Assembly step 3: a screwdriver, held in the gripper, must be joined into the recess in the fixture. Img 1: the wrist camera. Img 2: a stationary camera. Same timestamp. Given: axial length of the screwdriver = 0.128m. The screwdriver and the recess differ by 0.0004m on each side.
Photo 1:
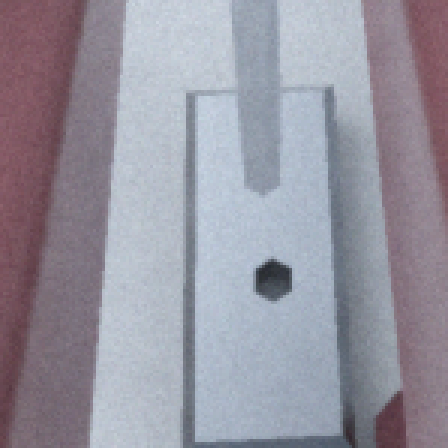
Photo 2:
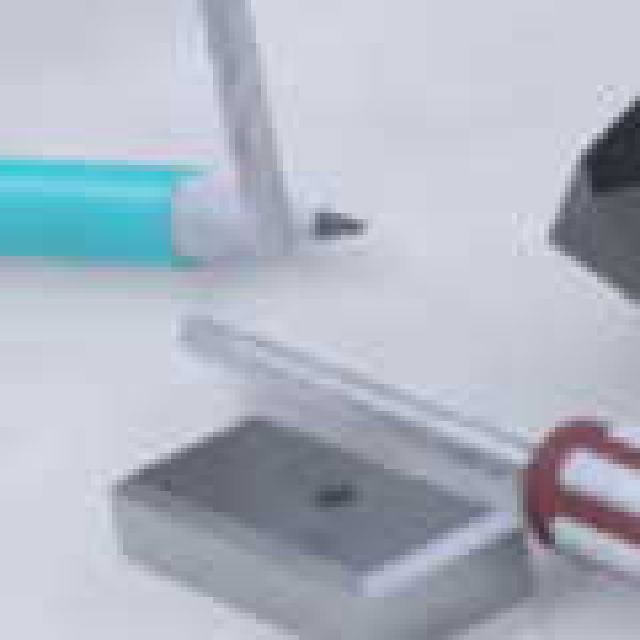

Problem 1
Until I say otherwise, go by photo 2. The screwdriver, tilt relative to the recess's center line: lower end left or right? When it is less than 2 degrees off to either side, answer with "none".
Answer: none
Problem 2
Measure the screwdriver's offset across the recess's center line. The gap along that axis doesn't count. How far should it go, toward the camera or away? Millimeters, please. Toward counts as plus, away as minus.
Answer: +0.9 mm
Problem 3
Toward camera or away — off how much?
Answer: 0.9 mm away from the camera.
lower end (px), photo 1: [262, 177]
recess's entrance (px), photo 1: [272, 279]
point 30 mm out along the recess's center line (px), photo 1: [268, 194]
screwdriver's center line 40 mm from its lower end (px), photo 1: [255, 24]
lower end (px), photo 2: [274, 255]
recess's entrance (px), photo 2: [335, 497]
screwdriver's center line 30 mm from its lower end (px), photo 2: [226, 17]
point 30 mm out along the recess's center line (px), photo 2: [290, 269]
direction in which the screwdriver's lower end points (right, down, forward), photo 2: [0.17, 0.89, 0.42]
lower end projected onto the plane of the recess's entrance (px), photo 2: [323, 496]
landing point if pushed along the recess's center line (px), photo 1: [267, 269]
